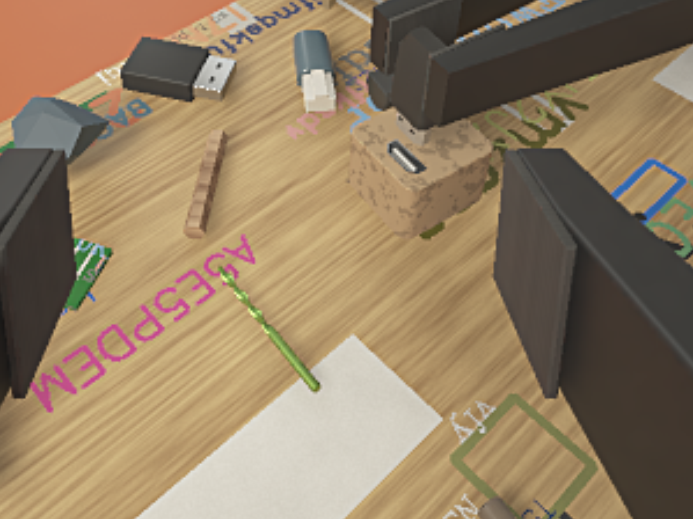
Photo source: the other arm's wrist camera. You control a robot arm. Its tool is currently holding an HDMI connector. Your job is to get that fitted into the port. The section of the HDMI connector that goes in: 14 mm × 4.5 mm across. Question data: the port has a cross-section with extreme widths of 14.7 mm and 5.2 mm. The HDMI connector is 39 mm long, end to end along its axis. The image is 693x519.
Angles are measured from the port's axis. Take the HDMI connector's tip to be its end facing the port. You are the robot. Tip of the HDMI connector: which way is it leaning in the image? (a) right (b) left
b
